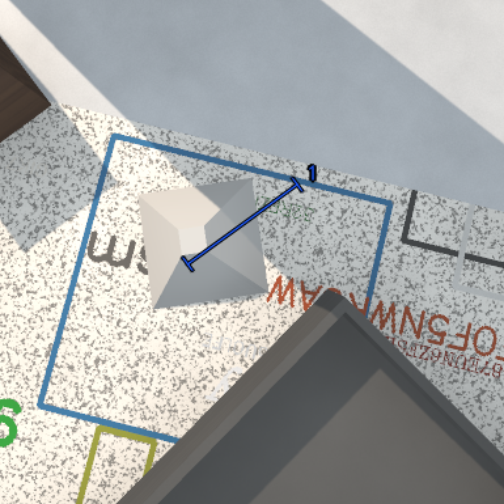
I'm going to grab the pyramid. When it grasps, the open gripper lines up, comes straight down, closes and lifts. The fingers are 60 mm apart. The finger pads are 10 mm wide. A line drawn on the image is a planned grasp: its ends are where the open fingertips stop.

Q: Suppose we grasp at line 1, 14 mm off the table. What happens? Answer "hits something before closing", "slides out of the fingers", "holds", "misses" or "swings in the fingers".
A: hits something before closing
